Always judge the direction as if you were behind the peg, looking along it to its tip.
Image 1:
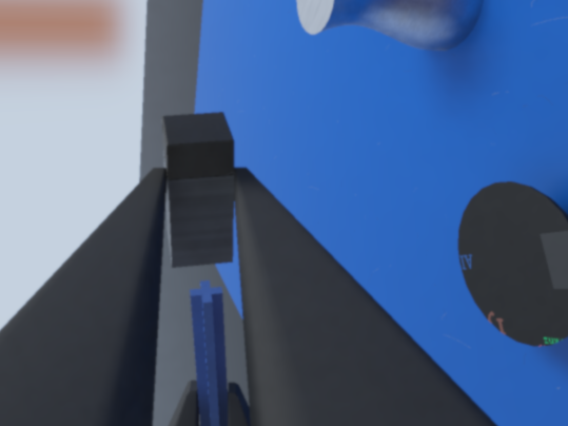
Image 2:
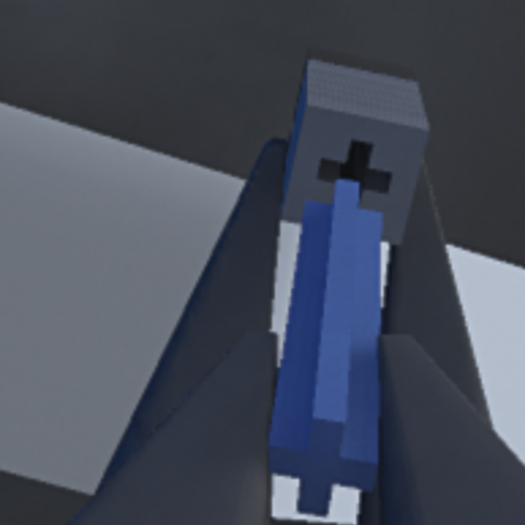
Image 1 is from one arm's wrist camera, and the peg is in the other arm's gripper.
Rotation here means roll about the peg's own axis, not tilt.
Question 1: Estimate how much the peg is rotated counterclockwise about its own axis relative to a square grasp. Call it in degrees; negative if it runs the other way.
-8.6
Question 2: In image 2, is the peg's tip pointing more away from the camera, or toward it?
Away
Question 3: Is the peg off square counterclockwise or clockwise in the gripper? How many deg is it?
Clockwise, 8.6°
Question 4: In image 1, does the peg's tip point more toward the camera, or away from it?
Toward
